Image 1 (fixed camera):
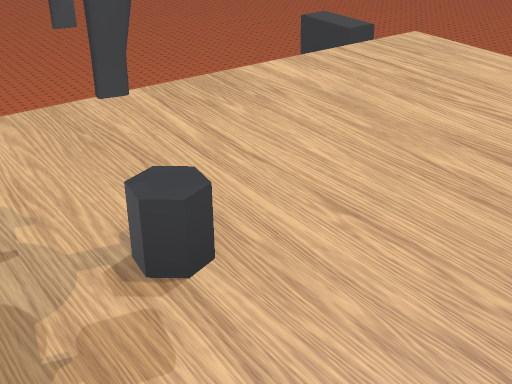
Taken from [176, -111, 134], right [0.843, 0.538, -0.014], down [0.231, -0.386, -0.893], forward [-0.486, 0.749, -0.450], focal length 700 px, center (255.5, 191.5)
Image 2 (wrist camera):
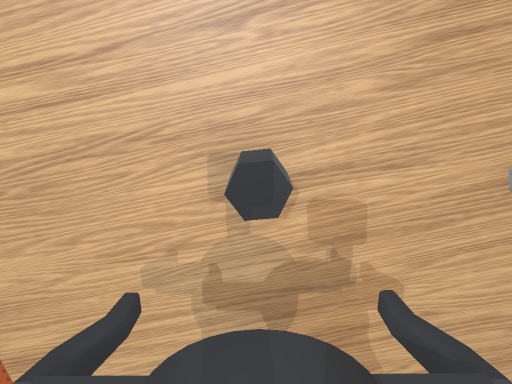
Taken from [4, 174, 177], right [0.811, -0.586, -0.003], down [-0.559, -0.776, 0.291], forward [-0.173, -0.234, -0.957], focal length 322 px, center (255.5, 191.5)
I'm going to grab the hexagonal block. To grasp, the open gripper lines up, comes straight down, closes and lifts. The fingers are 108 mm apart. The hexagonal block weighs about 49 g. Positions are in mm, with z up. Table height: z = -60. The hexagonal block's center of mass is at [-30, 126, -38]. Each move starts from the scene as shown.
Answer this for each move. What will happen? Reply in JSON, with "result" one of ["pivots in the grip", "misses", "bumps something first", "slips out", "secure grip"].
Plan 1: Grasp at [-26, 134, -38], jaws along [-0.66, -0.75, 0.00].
{"result": "secure grip"}
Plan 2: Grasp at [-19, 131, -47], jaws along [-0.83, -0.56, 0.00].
{"result": "secure grip"}
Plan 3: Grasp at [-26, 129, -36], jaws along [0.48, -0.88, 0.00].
{"result": "secure grip"}
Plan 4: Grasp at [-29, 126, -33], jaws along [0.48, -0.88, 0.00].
{"result": "secure grip"}
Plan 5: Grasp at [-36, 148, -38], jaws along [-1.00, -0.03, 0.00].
{"result": "slips out"}
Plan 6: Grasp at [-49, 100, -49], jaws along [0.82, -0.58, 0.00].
{"result": "misses"}
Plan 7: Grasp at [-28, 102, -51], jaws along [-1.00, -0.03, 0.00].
{"result": "slips out"}
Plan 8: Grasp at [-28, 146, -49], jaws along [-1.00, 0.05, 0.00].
{"result": "slips out"}
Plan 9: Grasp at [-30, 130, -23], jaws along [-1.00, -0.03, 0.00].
{"result": "secure grip"}
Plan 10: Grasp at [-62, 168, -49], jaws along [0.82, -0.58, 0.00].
{"result": "bumps something first"}
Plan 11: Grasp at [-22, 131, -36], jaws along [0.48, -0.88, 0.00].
{"result": "secure grip"}
